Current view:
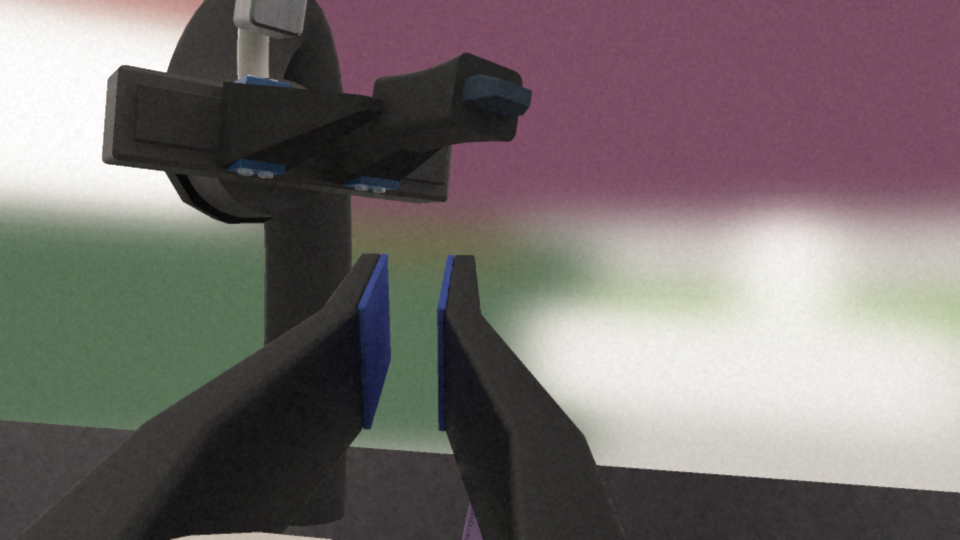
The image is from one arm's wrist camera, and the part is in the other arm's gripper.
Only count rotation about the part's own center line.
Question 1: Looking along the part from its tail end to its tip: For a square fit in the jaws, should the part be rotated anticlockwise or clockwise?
Clockwise
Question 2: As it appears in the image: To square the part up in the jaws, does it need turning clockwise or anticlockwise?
Anticlockwise
